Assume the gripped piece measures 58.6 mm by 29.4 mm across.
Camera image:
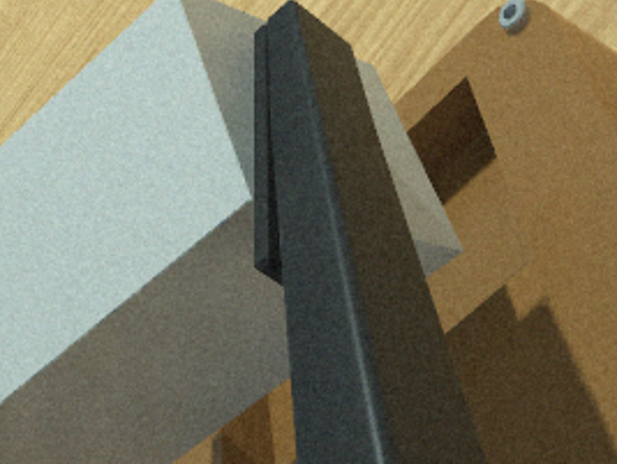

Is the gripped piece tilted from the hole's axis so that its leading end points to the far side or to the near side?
far side
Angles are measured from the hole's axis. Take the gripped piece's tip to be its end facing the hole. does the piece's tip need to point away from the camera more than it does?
no
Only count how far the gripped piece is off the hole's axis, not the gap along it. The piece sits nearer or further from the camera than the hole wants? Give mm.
Nearer, 3 mm.
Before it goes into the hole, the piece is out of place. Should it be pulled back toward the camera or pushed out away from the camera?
Pushed out
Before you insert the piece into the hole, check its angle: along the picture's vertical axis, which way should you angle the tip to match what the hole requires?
Down
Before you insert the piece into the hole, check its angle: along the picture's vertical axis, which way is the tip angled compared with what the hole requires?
Up
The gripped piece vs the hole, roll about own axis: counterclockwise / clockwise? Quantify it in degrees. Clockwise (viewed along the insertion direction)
clockwise, 2 degrees
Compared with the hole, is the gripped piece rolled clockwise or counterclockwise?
clockwise
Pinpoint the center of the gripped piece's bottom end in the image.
(264, 270)
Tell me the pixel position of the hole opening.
(349, 291)
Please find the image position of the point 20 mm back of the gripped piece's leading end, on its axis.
(162, 252)
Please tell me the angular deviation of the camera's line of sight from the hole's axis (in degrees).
54 degrees
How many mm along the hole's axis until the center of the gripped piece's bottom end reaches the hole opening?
17 mm
